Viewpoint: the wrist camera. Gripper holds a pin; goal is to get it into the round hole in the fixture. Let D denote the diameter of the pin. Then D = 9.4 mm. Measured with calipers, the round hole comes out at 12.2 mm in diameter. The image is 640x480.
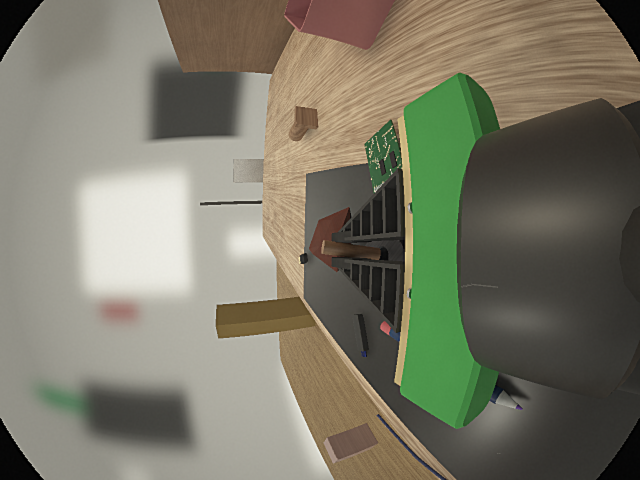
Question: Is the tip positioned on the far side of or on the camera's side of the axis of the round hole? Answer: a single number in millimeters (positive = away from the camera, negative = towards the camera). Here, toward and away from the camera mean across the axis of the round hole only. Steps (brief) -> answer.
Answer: Tip at [377, 254], round hole at [382, 255]
Gap along the axis ≈ 3.2 mm
Pushed straight in, it lands at [381, 254]
Its miss has a component of 1.1 px away from the camera
Scale that way ≈ 0.82 px/mm
Offset = 1.1 / 0.82 = 1.3 mm
Final answer: 1.3
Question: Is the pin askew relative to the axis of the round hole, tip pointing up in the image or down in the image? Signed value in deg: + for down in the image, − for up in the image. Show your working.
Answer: Tip at [377, 254]
30 mm back along its center line: [337, 249]
If it were straight, that would be at [340, 257]
The difference has a component of 9.4 px up in the image
At about 1.49 px/mm, that's 9.4 / 1.49 = 6.3 mm
Its back end leans asin(6.3 / 30) = 12° that way, so its tip points down in the image
Final answer: 12
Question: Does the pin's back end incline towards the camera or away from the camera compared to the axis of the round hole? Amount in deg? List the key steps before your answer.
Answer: If it were straight, the pin would be seen about 54° from end-on
It's seen about 66° from end-on
Its back end leans 66 - 54 = 12° away from the camera, so its tip points towards the camera
Final answer: 12° away
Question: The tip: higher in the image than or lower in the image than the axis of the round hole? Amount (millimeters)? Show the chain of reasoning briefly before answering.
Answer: Tip at [377, 254], round hole at [382, 255]
Gap along the axis ≈ 3.2 mm
Pushed straight in, it lands at [381, 254]
Its miss has a component of 1.8 px up in the image
Scale that way ≈ 1.38 px/mm
Offset = 1.8 / 1.38 = 1.3 mm
Final answer: 1.3 mm higher
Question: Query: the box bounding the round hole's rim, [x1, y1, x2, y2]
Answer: [377, 247, 387, 264]
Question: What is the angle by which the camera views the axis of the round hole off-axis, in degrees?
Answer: 53
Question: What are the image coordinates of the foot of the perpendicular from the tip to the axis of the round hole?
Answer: [379, 256]
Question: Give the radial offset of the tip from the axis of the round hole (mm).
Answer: 1.9
